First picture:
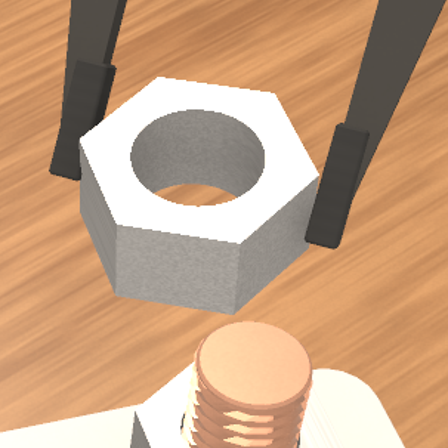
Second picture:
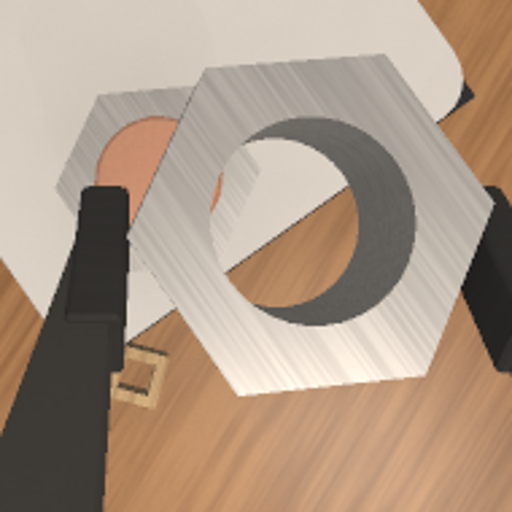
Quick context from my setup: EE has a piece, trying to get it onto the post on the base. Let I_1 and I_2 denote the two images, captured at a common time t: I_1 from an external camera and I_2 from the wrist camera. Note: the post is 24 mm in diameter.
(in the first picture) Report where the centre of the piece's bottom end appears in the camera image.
(192, 230)
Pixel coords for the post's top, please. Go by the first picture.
(254, 362)
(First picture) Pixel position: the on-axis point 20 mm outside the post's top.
(268, 293)
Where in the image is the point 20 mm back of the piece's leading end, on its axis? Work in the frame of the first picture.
(197, 158)
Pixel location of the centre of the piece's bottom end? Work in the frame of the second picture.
(276, 221)
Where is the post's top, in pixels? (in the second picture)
(158, 178)
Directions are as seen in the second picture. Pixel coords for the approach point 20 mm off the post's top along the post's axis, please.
(158, 178)
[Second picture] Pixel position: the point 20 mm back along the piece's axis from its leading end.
(313, 219)
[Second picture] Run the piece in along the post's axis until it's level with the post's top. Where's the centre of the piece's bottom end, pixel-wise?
(252, 213)
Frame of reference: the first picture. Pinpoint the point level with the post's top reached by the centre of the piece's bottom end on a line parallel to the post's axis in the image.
(179, 317)
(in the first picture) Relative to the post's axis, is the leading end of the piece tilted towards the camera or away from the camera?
Away
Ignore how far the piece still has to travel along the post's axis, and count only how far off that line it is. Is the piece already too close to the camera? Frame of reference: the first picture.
No
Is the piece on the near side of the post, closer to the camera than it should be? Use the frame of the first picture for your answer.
No
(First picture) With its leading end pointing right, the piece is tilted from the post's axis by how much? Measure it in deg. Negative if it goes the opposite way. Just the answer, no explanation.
3
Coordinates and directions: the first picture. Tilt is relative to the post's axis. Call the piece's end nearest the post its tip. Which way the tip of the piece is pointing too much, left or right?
It points too much to the right.
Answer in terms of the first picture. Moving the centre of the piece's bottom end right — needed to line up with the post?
Yes
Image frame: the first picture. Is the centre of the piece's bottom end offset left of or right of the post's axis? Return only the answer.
Left
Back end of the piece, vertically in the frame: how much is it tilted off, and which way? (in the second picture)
4°, up
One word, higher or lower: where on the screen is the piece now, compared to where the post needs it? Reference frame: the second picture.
lower
